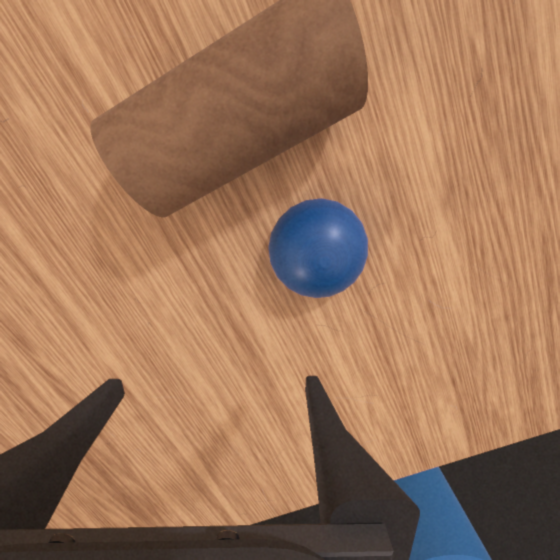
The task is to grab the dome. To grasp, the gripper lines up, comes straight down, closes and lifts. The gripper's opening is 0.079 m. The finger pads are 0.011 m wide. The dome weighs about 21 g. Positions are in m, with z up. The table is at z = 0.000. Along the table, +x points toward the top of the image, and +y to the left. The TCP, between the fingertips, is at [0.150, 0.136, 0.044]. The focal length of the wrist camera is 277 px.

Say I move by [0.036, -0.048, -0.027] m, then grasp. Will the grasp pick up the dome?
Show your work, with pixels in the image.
Open fingertips: [238, 285] and [401, 284]
Their height above the table: 0.017 m
Way in: clear.
The fingers overlap it by 0.008 m from their tips.
They meet a corner or a slope.
That's too steep for friction to hold.
Answer: No
